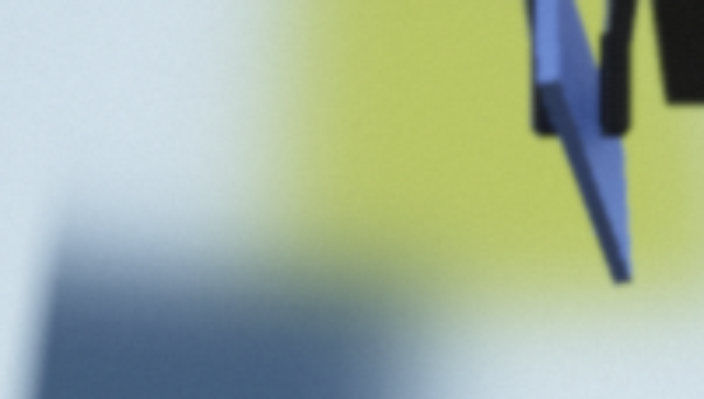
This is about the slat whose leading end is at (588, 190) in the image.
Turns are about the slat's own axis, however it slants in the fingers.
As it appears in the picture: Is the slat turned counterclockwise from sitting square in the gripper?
Yes
